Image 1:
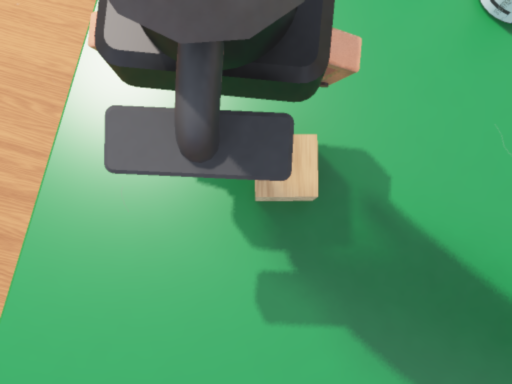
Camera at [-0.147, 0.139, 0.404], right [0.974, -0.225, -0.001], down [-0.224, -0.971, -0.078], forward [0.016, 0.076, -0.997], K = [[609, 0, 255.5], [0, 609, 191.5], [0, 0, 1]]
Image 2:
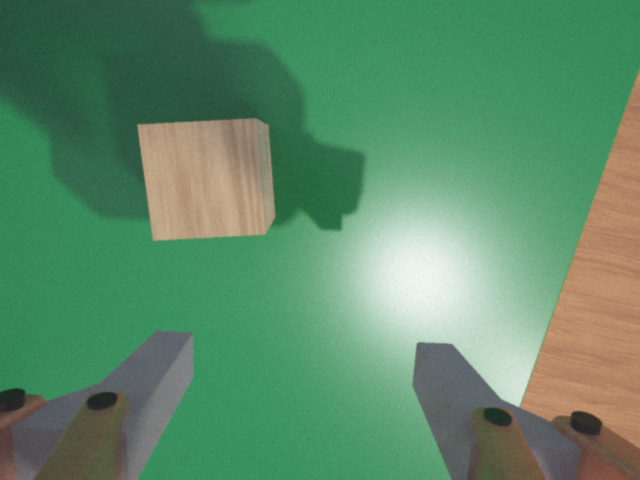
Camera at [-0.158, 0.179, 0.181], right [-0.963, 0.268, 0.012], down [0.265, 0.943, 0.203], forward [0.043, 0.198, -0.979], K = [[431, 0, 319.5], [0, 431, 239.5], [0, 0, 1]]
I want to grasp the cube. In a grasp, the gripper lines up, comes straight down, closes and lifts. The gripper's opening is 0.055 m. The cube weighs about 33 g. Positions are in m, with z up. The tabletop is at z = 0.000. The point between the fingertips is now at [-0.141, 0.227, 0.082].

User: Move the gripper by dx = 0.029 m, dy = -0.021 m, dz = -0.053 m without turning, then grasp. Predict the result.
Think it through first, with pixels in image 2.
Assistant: Open fingertips: [137, 254] and [290, 262]
Their height above the table: 0.029 m
Way in: clear.
Between the pads: nothing. They close 0.001 m to the side of it.
Answer: The fingers miss it, and close on air.

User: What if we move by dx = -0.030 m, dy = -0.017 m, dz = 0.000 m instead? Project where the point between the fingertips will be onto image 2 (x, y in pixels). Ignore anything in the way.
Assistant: [406, 266]

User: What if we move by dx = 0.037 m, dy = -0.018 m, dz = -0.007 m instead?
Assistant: [147, 321]

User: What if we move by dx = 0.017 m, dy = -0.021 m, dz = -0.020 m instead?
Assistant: [227, 277]
